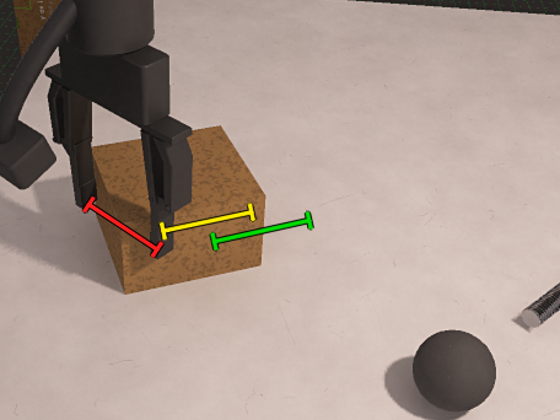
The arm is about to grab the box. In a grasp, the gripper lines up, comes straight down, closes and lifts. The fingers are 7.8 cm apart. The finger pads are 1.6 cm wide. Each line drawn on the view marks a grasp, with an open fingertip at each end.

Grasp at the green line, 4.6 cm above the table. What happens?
The fingers miss it, and close on air.
